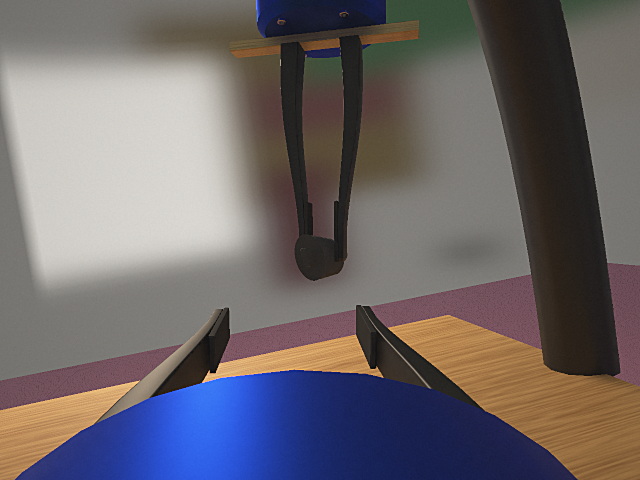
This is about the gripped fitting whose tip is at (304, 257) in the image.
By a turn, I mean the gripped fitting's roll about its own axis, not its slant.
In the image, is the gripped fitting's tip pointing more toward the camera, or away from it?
Toward

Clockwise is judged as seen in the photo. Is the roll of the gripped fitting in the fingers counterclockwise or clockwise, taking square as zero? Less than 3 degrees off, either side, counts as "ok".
Counterclockwise
